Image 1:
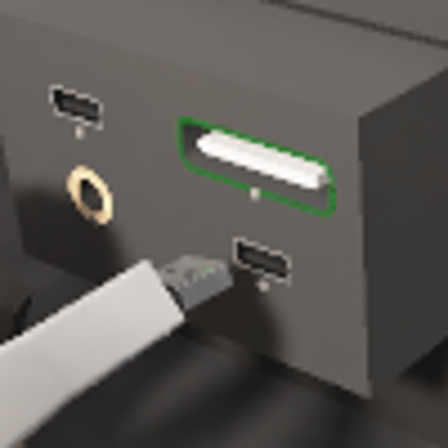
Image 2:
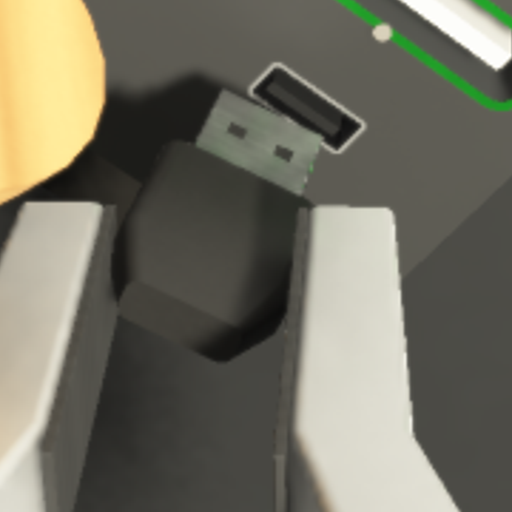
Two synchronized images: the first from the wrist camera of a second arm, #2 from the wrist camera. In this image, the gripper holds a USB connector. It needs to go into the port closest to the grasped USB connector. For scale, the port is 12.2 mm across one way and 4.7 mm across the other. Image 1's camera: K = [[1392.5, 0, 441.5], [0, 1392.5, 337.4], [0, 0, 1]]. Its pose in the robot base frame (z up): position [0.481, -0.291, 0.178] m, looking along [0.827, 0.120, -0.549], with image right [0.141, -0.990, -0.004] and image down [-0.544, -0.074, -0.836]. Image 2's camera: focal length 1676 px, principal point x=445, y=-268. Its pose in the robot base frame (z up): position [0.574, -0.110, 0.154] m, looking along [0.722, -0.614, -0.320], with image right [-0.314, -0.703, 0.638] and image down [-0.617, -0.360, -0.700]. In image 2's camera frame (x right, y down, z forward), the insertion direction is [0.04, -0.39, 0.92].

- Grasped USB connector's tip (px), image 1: x=209, y=270
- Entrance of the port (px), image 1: x=261, y=260
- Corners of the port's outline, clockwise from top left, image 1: x=234, y=238, x=287, y=258, x=288, y=281, x=236, y=261
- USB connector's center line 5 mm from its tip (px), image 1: x=187, y=281
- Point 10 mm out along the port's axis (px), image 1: x=223, y=284
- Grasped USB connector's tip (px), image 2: x=265, y=127
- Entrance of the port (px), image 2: x=307, y=108
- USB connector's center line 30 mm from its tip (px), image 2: x=183, y=313
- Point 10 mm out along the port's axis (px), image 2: x=296, y=164
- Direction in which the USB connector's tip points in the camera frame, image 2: [0.15, -0.34, 0.93]
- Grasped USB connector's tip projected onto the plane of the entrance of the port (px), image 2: x=275, y=82
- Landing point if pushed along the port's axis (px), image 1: x=241, y=250

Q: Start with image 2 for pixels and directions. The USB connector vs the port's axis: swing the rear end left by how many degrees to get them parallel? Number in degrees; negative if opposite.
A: -7

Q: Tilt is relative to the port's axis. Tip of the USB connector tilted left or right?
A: Right

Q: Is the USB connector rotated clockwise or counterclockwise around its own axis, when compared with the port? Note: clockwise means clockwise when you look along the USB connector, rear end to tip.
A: Counterclockwise

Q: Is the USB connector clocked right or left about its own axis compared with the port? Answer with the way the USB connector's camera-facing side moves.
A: Left

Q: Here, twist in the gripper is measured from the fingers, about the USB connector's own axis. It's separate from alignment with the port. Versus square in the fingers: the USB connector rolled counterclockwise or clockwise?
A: Clockwise

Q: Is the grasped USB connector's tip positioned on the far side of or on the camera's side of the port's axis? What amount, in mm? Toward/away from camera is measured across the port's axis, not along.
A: Camera's side, 2.6 mm

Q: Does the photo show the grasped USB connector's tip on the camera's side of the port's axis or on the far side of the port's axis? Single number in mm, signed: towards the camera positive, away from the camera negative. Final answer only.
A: +2.6
